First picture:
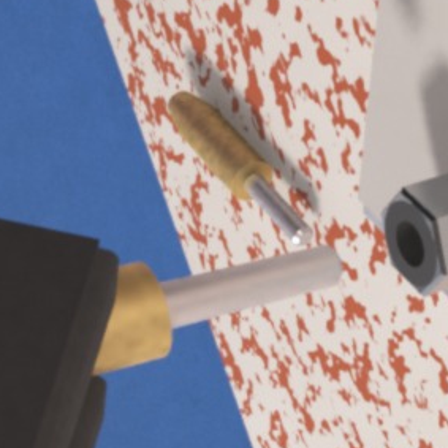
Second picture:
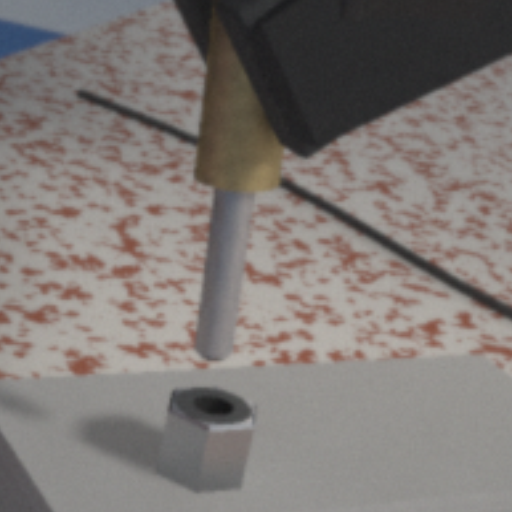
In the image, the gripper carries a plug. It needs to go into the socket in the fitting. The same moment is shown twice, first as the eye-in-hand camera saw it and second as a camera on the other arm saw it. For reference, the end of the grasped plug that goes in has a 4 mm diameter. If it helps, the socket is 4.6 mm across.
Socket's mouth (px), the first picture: [410, 244]
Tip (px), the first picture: [334, 264]
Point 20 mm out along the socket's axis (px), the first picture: [217, 307]
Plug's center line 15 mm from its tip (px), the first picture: [183, 301]
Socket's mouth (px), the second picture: [213, 405]
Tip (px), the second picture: [212, 356]
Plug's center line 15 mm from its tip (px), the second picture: [231, 211]
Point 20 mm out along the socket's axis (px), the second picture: [249, 225]
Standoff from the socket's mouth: 0.68 cm
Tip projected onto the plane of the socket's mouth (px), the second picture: [201, 414]
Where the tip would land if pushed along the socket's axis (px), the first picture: [394, 244]
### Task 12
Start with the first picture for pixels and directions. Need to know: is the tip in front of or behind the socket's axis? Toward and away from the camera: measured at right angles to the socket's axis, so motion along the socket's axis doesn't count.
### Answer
Behind
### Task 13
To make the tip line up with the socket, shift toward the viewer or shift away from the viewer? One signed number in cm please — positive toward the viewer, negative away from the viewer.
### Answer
0.28
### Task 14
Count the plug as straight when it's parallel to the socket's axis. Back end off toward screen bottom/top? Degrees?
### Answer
Toward screen top, 3.8°
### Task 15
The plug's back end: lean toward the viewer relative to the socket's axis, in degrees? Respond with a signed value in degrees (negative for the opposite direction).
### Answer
1.3
